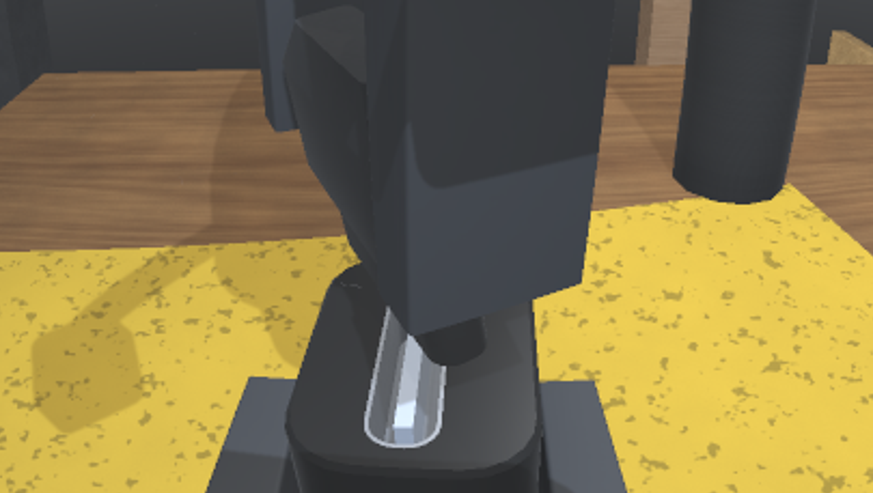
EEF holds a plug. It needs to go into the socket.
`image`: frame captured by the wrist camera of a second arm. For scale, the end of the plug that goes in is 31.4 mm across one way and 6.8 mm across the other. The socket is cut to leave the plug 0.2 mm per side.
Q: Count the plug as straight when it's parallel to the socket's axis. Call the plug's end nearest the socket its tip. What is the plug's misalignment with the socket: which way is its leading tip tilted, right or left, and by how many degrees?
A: Right, 8.3 degrees

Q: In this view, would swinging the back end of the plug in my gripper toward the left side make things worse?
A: Yes

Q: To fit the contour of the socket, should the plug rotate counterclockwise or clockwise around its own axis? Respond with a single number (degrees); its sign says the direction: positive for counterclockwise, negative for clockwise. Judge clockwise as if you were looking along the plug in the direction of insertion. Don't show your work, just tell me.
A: -28.8

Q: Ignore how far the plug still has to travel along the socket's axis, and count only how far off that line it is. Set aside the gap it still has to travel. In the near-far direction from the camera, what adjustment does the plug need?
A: Move it nearer the camera.

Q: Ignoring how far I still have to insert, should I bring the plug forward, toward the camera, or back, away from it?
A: I should bring it forward.

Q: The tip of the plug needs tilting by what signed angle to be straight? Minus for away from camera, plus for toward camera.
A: +3.2°

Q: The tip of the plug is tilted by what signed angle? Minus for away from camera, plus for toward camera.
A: -3.2°

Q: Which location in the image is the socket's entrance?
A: (413,348)

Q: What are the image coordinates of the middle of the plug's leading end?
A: (409,286)

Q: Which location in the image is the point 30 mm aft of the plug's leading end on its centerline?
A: (358,53)

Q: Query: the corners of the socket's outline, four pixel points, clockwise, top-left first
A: (397,274), (450,275), (435,445), (364,442)

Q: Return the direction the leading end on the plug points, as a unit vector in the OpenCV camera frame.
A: [0.11, 0.91, 0.39]

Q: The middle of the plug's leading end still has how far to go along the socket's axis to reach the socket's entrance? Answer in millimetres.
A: 6 mm

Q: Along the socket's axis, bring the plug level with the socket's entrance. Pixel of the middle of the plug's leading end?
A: (411,324)

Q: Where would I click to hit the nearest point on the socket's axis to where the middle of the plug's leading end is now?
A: (410,309)
